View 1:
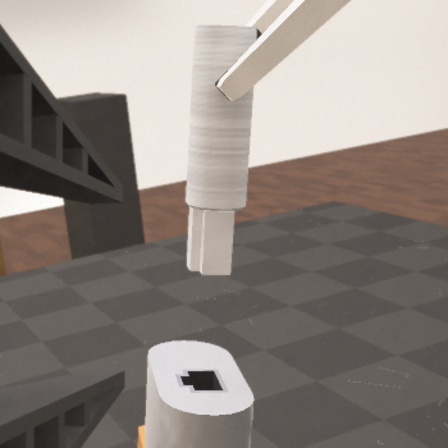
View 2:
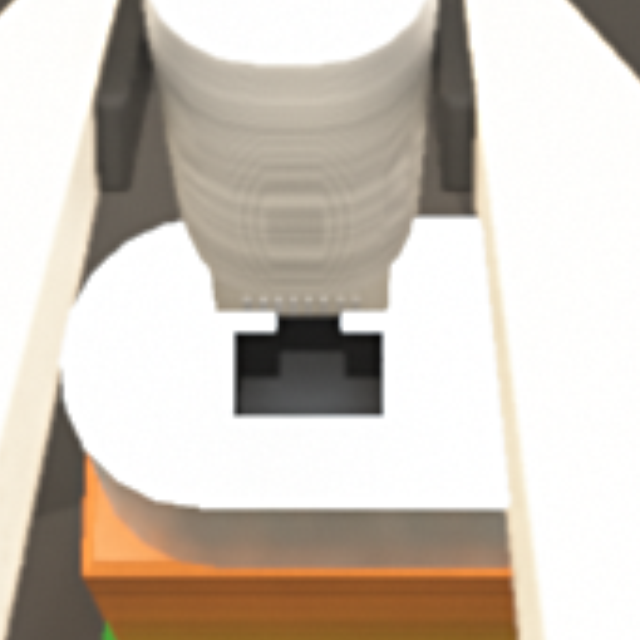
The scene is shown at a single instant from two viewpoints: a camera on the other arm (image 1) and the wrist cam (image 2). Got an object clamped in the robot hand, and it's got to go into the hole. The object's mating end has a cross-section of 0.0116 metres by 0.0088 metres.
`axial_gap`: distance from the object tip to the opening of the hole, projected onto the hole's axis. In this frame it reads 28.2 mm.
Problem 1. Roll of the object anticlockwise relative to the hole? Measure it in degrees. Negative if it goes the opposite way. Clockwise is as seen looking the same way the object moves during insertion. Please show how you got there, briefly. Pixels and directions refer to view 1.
Across its leading end, its midline runs from (192, 268) to (229, 269)
Matched to the hole, that would run from (192, 268) to (229, 269)
So it's rolled about 0°
Answer: 0
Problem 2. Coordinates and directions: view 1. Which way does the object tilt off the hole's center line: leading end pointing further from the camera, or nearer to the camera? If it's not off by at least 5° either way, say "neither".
neither
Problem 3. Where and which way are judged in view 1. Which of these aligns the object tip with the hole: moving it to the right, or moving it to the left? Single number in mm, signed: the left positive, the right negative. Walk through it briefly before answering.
Leading end at (211, 268), hole at (204, 380)
Gap along the axis ≈ 28.2 mm
Pushed straight in, it lands at (204, 380)
Its miss has a component of 0.1 px to the right
Scale that way ≈ 4.13 px/mm
Offset = 0.1 / 4.13 = 0.0 mm
Answer: 0.0
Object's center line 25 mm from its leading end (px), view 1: (217, 161)
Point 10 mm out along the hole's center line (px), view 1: (207, 341)
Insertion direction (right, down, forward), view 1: [-0.04, 0.96, 0.27]
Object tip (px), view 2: (302, 266)
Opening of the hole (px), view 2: (308, 372)
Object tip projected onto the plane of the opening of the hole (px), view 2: (309, 372)
